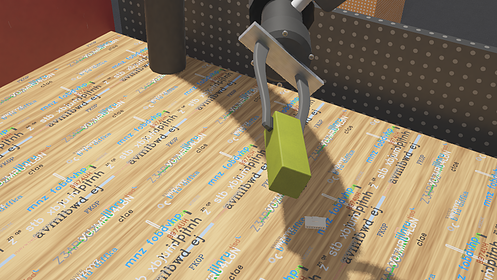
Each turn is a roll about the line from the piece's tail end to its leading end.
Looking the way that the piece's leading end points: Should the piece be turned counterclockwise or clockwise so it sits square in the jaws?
counterclockwise
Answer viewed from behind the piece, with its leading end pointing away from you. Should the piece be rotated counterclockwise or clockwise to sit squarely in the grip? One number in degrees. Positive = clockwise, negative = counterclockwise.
-19
